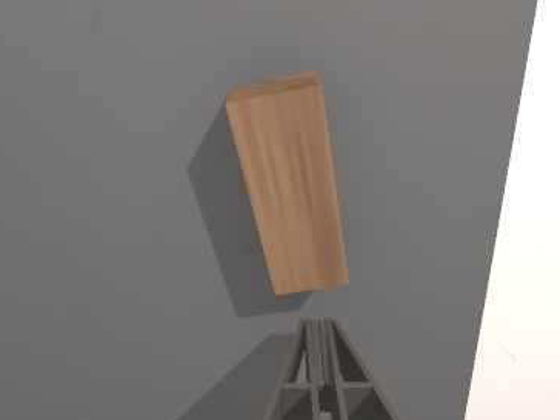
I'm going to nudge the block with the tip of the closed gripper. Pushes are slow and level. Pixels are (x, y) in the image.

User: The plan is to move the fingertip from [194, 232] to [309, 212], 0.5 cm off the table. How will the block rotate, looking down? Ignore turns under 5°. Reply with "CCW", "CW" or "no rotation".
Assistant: CCW
